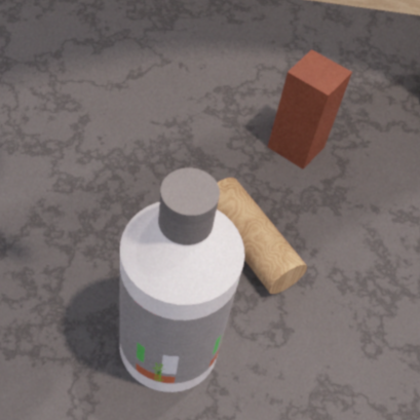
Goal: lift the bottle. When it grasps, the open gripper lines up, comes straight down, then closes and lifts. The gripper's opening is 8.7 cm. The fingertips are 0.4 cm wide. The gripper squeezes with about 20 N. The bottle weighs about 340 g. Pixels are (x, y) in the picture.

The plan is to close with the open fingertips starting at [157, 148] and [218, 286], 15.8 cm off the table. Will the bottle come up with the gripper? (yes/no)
yes
